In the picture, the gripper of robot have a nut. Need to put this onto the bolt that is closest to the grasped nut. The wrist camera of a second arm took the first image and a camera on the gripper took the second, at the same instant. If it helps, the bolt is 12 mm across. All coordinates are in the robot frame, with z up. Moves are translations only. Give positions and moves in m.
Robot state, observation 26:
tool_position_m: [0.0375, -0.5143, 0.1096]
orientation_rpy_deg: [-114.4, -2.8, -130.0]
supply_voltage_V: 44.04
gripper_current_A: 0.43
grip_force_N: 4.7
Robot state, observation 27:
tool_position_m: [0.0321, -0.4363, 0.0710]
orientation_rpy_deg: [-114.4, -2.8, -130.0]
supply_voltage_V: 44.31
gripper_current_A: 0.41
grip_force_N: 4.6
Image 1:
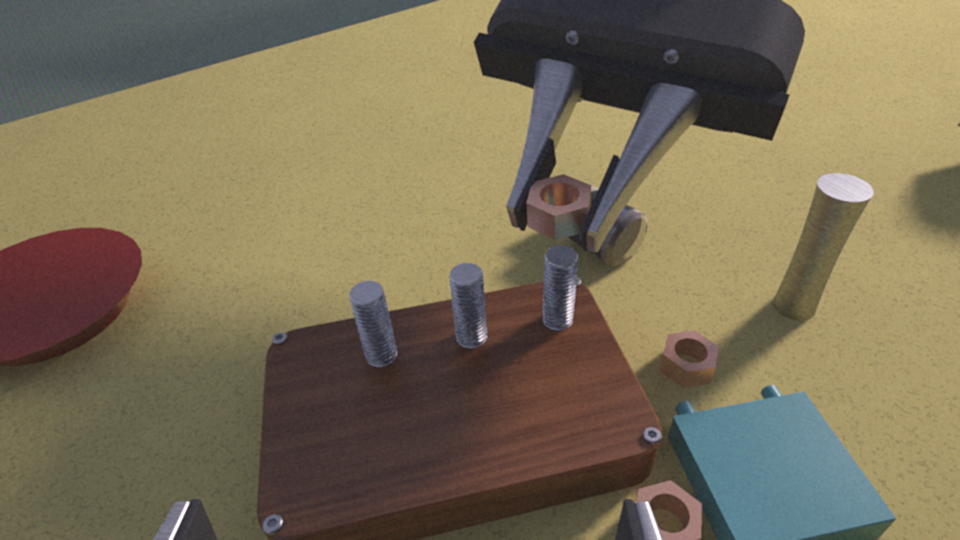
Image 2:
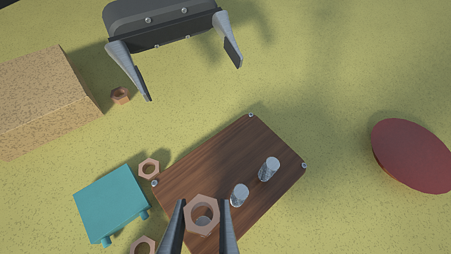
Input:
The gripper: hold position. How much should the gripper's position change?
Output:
[0.0000, 0.0000, 0.0000]
